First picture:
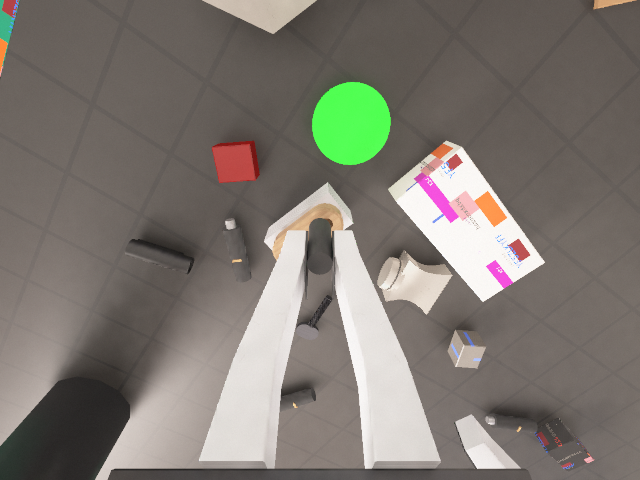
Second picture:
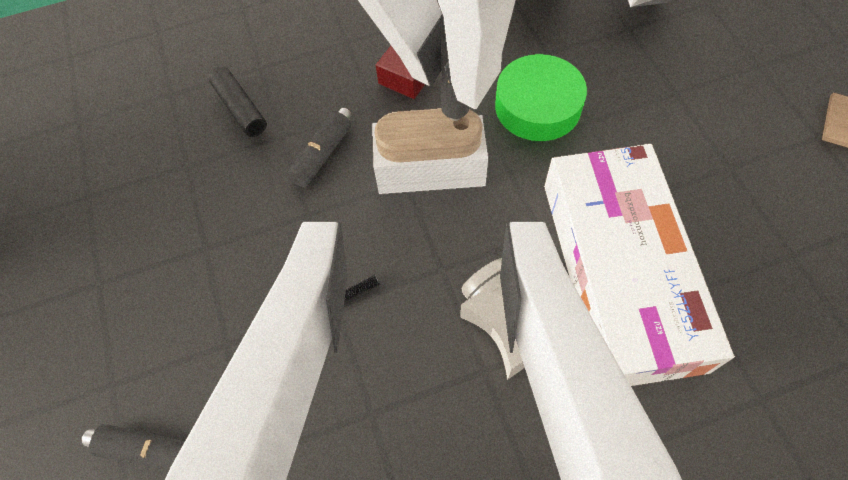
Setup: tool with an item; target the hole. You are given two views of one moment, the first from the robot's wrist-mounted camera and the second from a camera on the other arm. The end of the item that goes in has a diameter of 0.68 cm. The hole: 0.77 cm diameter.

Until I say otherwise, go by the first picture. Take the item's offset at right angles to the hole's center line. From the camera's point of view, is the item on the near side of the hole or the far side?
The near side.
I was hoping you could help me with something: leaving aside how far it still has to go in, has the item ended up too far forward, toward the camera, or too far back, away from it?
forward
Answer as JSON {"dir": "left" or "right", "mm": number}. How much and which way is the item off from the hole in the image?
{"dir": "left", "mm": 4.0}
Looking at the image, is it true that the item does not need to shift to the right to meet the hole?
No
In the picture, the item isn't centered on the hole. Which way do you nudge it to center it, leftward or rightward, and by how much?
Rightward, 4.0 mm
